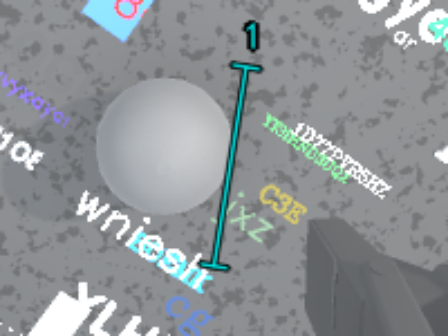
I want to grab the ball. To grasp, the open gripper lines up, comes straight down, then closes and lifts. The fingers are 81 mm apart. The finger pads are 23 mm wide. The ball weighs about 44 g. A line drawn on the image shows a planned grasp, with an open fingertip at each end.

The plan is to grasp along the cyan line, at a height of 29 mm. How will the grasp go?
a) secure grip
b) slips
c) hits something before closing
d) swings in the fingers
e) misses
b
